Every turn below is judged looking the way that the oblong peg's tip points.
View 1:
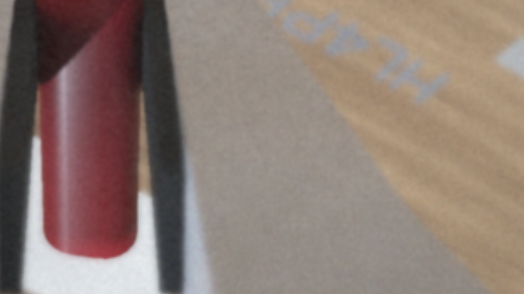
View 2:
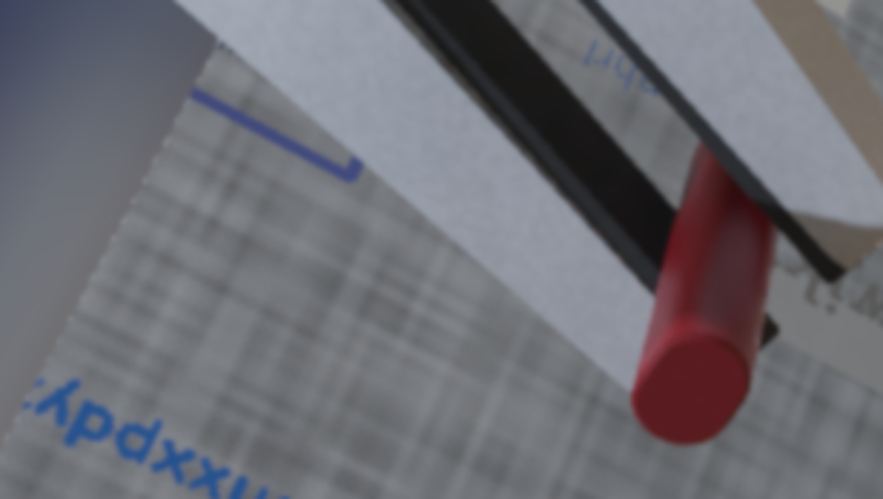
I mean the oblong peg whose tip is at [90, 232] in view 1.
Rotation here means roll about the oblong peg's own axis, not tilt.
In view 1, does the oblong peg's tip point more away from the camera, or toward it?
Away
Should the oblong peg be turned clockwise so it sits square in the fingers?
No
